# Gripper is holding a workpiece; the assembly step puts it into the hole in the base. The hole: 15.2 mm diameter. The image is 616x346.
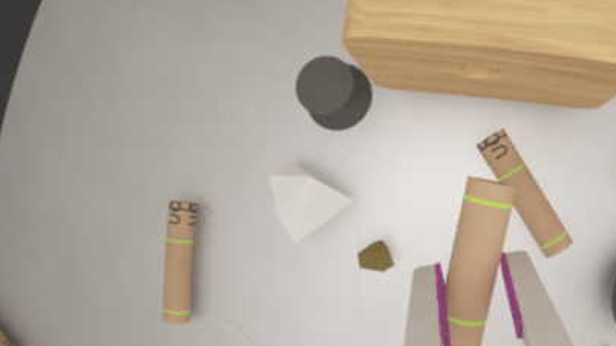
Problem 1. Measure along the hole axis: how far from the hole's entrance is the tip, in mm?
38 mm
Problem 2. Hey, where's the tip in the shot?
(492, 181)
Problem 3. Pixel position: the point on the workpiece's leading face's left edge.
(467, 176)
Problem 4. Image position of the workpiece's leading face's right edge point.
(516, 187)
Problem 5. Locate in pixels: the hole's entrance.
(477, 72)
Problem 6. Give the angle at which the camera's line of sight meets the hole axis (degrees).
76
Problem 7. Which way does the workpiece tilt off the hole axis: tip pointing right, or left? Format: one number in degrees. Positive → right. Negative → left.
7
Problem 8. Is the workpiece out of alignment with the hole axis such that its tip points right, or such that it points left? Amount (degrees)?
7° right
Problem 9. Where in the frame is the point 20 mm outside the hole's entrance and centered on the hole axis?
(471, 128)
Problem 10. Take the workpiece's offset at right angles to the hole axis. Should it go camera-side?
No.
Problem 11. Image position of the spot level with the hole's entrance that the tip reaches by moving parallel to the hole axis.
(504, 55)
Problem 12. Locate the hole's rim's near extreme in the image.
(477, 67)
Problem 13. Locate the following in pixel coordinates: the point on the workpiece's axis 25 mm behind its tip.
(474, 263)
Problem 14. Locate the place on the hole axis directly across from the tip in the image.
(466, 181)
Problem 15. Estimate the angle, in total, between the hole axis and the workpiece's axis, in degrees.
9
